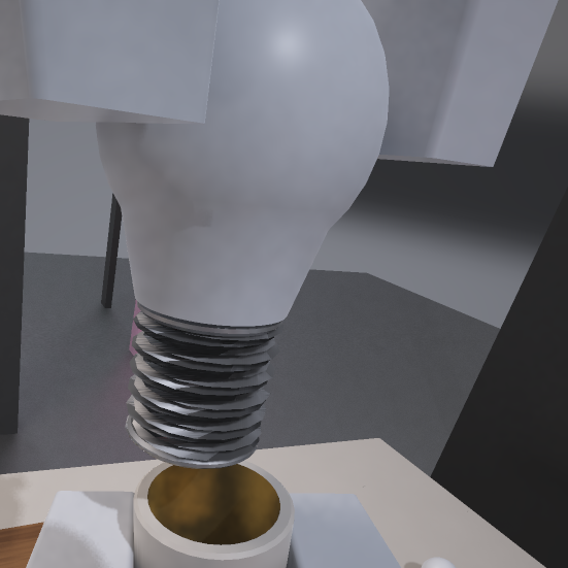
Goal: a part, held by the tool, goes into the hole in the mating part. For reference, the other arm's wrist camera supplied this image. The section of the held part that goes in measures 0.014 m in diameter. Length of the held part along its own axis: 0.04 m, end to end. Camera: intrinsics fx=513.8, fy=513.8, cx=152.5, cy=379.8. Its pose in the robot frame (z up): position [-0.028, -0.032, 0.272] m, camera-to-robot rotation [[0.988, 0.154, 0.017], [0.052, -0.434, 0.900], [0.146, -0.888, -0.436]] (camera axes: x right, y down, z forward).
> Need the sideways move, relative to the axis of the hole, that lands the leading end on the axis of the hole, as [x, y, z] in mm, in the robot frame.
[2.7, 0.1, 0.4]

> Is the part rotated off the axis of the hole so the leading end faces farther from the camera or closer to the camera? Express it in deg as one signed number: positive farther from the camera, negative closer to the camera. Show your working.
If it were straight, the part would be seen about 58° from end-on
It's seen about 61° from end-on
Its tail end leans 61 - 58 = 3° farther from the camera, so its leading end points closer to the camera
Final answer: -3

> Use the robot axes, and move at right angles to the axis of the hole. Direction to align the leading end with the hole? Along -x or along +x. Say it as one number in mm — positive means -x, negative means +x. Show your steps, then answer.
Move right ≈ 2.7 mm, along [0.99, -0.07, 0.14]
Move farther from the camera ≈ 0.3 mm, along [0.07, 1.00, 0.02]
x: 2.7 × 0.99 + 0.3 × 0.07 = 2.7 mm
Final answer: -2.7

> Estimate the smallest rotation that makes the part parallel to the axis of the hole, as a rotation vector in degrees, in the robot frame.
[3, -5, 0]
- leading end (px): (191,434)
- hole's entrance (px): (213,497)
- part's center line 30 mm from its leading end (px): (238,106)
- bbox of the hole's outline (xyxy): [147, 459, 280, 544]
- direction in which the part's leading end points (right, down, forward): [-0.09, 0.91, 0.40]
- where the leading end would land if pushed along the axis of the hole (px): (188,496)
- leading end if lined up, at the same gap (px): (217,434)
